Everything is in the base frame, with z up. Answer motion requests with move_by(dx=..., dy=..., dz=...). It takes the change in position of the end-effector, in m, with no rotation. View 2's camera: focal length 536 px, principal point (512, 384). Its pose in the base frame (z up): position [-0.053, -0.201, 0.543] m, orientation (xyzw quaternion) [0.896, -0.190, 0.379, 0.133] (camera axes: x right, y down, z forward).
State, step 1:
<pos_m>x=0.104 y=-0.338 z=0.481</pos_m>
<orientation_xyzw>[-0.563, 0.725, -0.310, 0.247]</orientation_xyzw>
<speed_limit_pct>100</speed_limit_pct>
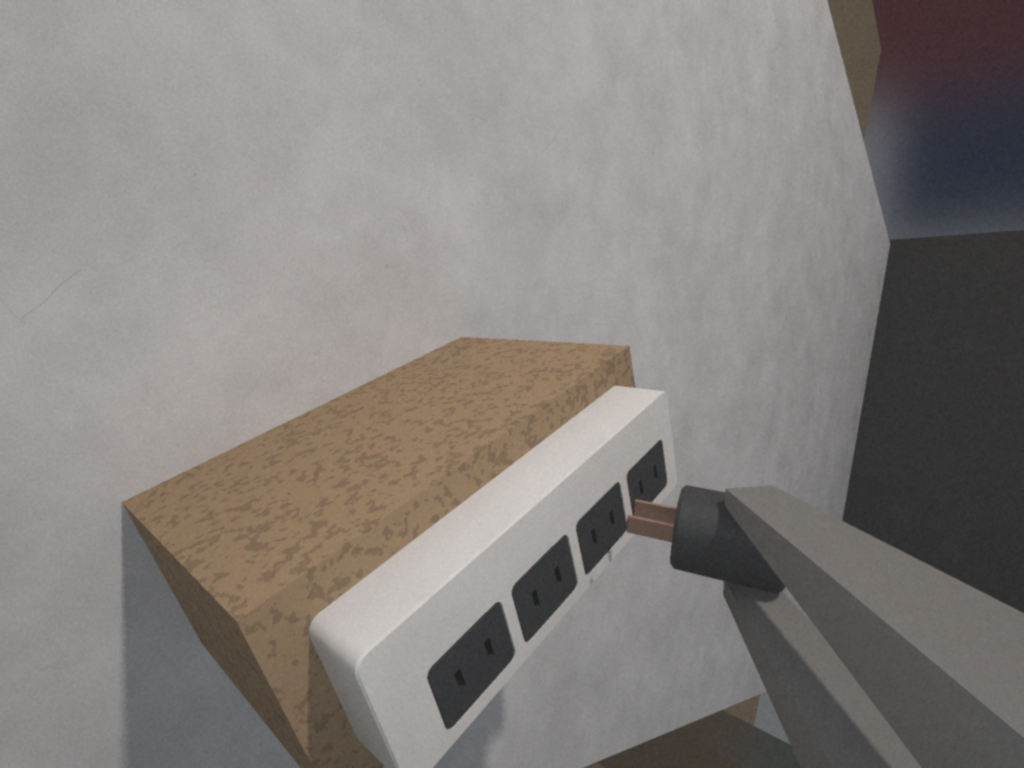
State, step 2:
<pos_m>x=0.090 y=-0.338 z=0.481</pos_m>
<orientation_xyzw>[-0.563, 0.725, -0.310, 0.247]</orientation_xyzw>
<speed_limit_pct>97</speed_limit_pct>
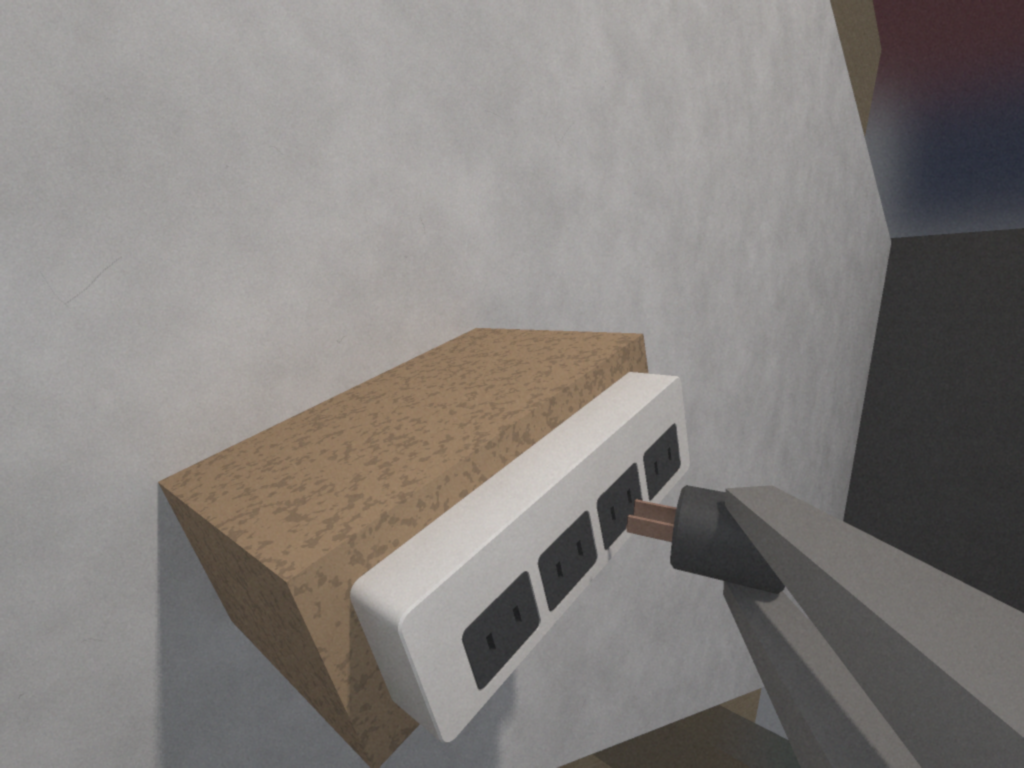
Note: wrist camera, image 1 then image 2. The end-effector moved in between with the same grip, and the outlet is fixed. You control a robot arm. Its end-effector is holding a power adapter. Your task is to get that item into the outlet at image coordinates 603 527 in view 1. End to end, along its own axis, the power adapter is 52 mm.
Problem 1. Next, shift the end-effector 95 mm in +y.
move_by(dx=0.000, dy=0.095, dz=0.000)
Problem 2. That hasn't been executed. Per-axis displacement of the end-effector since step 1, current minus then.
x=-0.014 y=0.000 z=0.000
